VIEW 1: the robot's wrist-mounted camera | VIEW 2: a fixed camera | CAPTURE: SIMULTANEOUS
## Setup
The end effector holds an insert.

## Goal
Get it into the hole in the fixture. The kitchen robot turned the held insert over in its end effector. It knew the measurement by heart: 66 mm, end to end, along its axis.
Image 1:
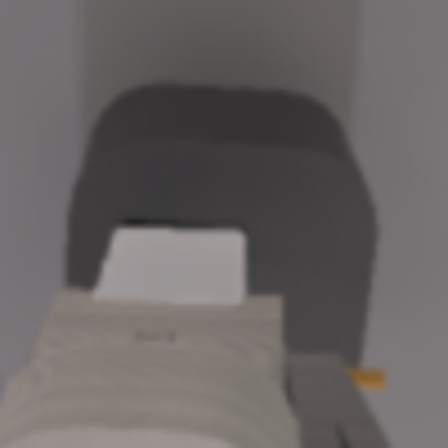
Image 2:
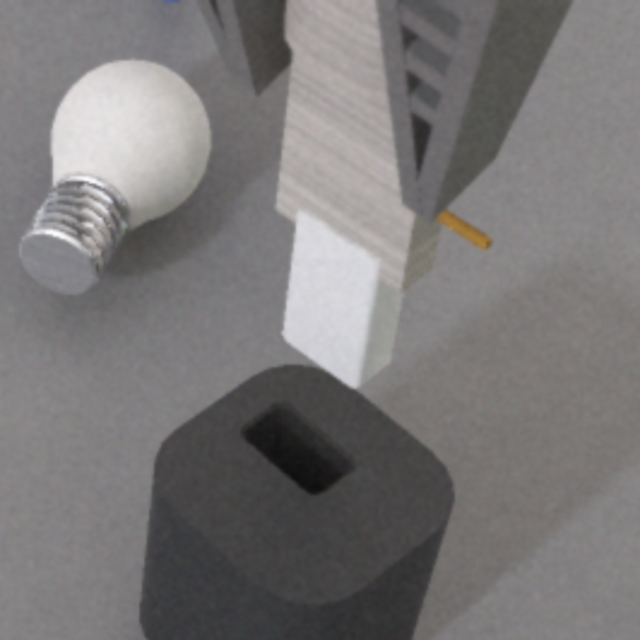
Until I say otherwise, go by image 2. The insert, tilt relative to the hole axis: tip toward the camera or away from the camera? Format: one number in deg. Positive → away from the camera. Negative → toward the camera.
-1
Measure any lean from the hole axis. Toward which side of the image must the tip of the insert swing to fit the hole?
Left
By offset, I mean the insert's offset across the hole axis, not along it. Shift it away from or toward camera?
Toward
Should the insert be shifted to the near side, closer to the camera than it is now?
Yes
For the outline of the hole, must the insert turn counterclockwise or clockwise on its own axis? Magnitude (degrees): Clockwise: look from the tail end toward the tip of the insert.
Clockwise, 3°
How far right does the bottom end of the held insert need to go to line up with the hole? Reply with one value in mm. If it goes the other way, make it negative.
-2
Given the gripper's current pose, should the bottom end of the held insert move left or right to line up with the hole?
Left
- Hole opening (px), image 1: [181, 259]
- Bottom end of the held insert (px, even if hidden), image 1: [179, 262]
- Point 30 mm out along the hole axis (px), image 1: [177, 348]
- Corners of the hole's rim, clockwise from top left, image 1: [120, 220], [247, 228], [241, 298], [116, 290]
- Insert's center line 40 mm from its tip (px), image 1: [153, 408]
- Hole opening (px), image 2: [298, 447]
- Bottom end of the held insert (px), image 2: [335, 350]
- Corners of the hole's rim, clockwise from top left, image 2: [239, 431], [282, 401], [357, 464], [314, 495]
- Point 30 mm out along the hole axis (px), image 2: [327, 295]
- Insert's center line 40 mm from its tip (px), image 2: [373, 109]
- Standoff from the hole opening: 16 mm
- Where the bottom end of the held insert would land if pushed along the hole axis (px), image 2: [319, 429]
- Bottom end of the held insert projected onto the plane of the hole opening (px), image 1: [181, 221]
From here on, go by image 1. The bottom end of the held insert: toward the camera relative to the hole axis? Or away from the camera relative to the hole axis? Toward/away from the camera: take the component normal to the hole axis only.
Toward
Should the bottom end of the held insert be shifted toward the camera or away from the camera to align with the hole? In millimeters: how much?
Away, 4 mm
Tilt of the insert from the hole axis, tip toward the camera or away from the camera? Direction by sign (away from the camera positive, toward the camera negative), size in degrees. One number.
0
